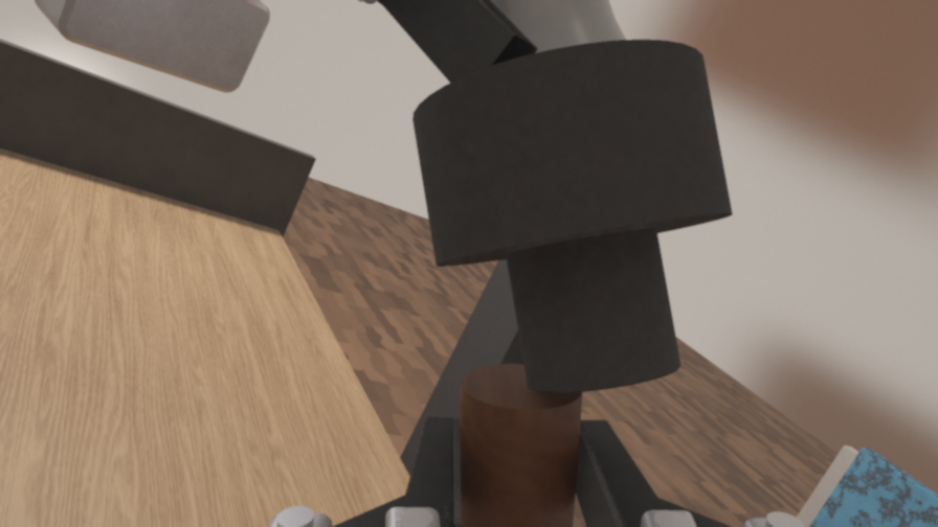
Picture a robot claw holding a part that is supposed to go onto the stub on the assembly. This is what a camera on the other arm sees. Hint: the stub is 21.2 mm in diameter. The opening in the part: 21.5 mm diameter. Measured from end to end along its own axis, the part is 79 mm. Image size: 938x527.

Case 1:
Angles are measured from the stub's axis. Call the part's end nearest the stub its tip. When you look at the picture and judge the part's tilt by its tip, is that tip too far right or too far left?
The tip is too far right.
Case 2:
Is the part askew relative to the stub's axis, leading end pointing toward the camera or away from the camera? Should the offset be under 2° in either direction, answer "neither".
Toward
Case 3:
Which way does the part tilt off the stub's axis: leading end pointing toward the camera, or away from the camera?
Toward
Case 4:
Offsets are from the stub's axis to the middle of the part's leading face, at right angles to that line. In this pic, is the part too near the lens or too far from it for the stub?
Too near
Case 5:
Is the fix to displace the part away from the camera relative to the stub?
Yes
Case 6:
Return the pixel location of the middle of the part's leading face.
(603, 376)
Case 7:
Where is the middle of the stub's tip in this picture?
(521, 384)
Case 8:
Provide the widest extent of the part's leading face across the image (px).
155 px
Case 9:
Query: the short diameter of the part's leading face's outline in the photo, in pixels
24 px
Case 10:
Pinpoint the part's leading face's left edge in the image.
(528, 387)
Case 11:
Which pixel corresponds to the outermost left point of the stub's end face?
(462, 379)
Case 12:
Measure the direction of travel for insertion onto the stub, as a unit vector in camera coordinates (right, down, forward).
[-0.04, 0.98, 0.18]
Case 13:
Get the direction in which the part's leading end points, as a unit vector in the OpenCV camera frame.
[0.16, 0.99, -0.05]
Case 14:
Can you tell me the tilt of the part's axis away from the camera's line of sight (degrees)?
81°
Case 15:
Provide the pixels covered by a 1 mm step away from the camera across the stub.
2.1
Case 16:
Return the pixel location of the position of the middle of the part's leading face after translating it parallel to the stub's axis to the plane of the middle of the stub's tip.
(601, 398)
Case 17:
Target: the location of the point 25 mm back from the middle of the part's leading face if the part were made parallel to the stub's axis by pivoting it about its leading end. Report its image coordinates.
(614, 228)
